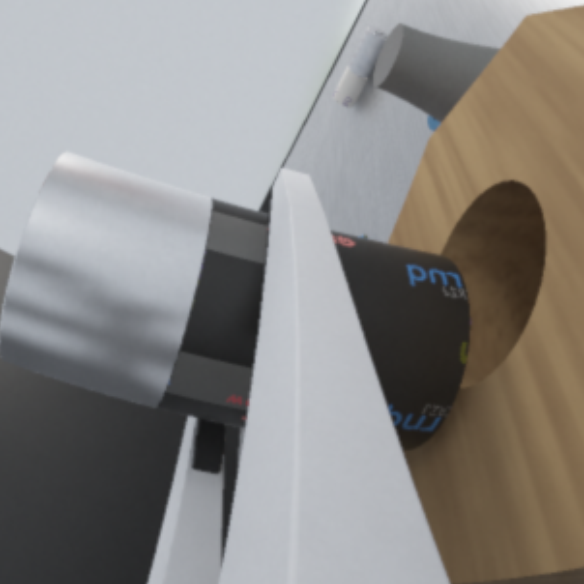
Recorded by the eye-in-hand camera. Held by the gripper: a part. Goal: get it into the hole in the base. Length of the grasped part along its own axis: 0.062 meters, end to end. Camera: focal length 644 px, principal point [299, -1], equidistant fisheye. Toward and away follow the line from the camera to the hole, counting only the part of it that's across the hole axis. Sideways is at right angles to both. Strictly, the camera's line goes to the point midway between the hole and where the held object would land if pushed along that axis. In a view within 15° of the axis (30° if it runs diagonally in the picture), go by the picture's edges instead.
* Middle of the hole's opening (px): [478, 282]
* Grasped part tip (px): [418, 352]
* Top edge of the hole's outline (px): [505, 180]
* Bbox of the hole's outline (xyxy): [423, 180, 545, 388]
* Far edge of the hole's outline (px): [432, 276]
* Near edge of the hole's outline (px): [539, 289]
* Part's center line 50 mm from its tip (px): [105, 279]
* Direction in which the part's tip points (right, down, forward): [0.94, 0.31, 0.13]
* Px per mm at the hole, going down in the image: 6.3
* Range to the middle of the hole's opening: 10.4 cm
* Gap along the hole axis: 3.4 mm
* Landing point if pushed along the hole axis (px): [436, 356]
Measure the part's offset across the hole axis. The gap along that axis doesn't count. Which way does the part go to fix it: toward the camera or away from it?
Toward the camera, 6.2 mm.
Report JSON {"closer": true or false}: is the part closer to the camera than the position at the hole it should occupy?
{"closer": false}
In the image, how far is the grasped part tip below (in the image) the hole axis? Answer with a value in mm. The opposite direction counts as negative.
13.3
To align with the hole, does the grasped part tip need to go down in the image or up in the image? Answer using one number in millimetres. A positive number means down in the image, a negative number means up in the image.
-13.3
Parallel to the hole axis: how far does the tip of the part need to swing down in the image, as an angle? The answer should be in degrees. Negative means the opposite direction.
5
